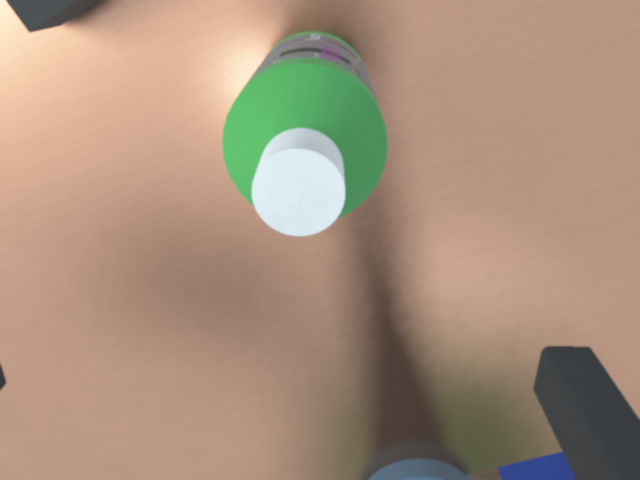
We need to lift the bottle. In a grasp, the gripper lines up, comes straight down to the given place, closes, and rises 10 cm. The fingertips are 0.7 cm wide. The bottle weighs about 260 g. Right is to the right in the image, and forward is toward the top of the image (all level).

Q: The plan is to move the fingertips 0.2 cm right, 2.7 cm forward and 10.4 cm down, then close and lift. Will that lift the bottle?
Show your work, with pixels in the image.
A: Open fingertips: [161, 82] and [449, 83]
Their height above the table: 13.0 cm
Way in: clear.
Between the pads: nothing. They close 1.1 cm to the side of it.
Answer: No.

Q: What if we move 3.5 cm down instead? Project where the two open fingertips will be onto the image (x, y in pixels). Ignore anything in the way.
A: [83, 262] and [482, 266]

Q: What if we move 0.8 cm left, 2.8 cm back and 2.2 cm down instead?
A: [49, 397] and [447, 403]

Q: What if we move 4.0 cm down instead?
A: [93, 252] and [478, 256]

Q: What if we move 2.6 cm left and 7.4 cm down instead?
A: [47, 197] and [359, 200]
